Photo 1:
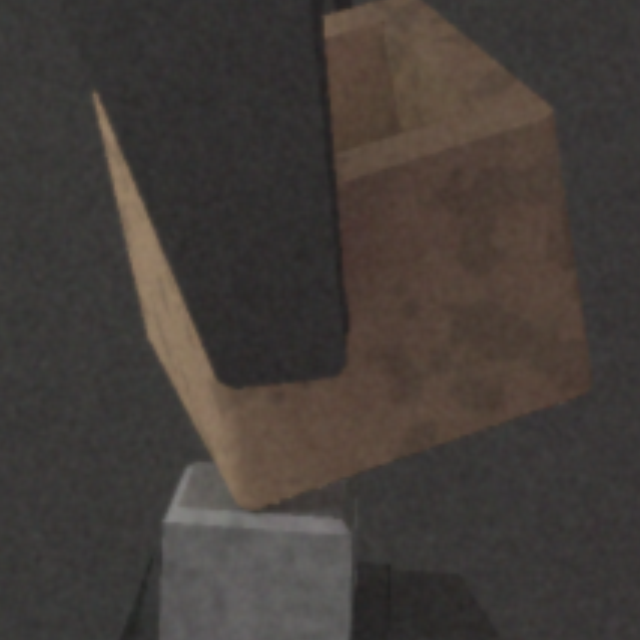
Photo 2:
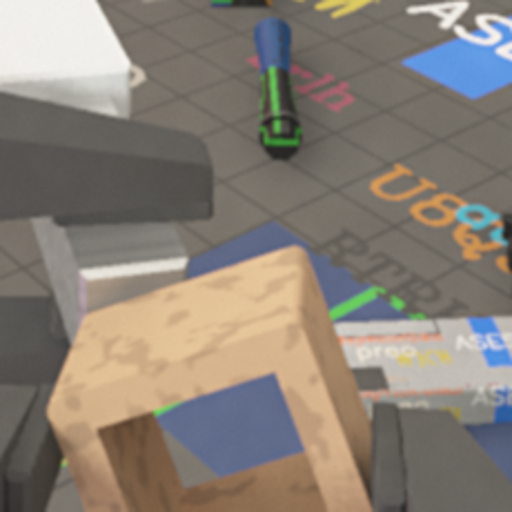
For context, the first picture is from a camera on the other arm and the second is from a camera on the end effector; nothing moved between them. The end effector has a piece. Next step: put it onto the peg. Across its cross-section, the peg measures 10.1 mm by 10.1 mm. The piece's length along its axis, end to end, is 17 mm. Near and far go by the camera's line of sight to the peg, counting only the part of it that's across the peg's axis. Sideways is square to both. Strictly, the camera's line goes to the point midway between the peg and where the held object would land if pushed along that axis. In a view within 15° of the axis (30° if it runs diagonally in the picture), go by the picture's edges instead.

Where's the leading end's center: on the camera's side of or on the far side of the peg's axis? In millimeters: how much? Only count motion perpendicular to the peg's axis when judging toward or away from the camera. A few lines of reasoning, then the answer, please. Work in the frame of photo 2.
Photo 2: leading end at [232, 388], peg at [135, 316]
Photo 1: leading end at [357, 360], peg at [265, 489]
Let g be the gap along the axis, d the offset away from photo 2's camera, and s the offset to the right in photo 2
s ≈ 5.3 mm
In photo 2 it looks 8.9 mm out along the axis: 0.58 g + 0.81 d - 0.03 s = 8.9
In photo 1 it looks 7.5 mm out along the axis: 0.96 g + 0.08 d + 0.27 s = 7.5
Solving: g = 5.7 mm, d = 7.1 mm
So: far side, 7.1 mm
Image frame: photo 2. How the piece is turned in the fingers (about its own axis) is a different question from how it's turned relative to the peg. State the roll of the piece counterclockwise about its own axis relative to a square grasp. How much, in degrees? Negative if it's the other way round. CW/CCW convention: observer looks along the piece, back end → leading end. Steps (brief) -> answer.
Across its leading end, its midline runs from [121, 423] to [344, 352]
Square in the fingers, that would run from [114, 382] to [352, 395]
So it's rolled about 21° counterclockwise
So: 21
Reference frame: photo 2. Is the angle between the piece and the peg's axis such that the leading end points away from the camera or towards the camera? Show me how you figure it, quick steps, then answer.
Leading end at [232, 388]
10 mm back along its center line: [224, 443]
If it were straight, that would be at [267, 462]
The difference has a component of 29.2 px towards the camera
At about 9.77 px/mm, that's 29.2 / 9.77 = 3.0 mm
Its back end leans asin(3.0 / 10) = 17° that way, so its leading end points away from the camera
So: away
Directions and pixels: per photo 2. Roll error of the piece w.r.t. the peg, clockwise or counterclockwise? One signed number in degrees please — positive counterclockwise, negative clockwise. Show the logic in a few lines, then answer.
Across its leading end, its midline runs from [121, 423] to [344, 352]
Matched to the peg, that would run from [114, 382] to [352, 395]
So it's rolled about 21° counterclockwise
So: 21
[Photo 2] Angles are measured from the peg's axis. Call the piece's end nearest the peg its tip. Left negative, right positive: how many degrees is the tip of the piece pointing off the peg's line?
15°
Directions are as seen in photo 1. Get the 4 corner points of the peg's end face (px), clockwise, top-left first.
[195, 461], [347, 472], [341, 519], [177, 507]
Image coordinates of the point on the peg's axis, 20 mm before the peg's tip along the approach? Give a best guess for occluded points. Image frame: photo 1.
[279, 126]
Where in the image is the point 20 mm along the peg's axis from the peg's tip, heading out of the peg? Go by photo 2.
[193, 462]
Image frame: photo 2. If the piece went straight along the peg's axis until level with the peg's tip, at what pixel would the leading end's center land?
[214, 351]
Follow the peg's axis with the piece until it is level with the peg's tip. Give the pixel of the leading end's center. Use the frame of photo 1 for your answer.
[354, 457]
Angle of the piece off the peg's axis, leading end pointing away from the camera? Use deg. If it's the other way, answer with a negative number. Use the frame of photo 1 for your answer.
20
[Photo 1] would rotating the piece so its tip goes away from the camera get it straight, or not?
no
